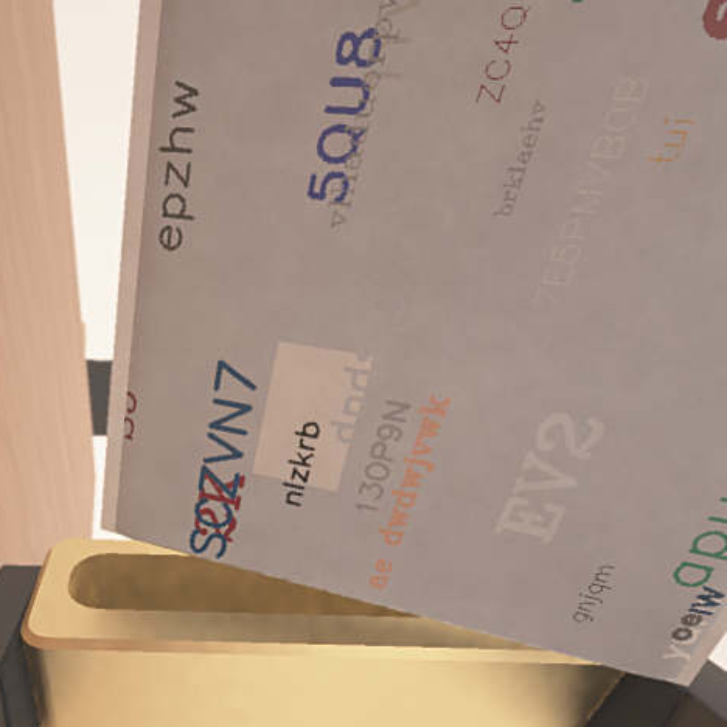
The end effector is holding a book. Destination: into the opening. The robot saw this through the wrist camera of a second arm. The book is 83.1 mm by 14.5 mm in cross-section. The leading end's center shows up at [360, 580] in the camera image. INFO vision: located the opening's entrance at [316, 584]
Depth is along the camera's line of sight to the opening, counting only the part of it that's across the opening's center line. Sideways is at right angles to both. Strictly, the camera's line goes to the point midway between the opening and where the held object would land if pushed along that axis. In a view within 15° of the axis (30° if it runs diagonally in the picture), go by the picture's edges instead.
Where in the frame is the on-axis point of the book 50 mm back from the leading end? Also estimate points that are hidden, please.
[485, 197]

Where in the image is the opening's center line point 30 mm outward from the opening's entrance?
[355, 414]

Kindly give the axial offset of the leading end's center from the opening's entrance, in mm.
5.6 mm

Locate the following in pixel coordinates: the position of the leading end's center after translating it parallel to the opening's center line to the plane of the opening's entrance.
[352, 607]

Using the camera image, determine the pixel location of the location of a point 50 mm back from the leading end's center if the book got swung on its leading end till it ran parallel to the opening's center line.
[475, 189]

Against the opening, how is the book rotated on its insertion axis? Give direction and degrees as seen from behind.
Clockwise 19°

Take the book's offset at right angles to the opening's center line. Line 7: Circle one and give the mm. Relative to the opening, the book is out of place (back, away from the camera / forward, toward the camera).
Forward, toward the camera, 3.5 mm

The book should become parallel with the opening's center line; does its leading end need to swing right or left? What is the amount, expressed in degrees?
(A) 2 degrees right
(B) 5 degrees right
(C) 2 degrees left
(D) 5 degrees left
A

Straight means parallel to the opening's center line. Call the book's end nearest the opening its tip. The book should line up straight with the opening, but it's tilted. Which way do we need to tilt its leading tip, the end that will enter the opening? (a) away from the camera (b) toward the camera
a

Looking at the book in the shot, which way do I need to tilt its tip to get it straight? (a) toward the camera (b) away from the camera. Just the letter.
b
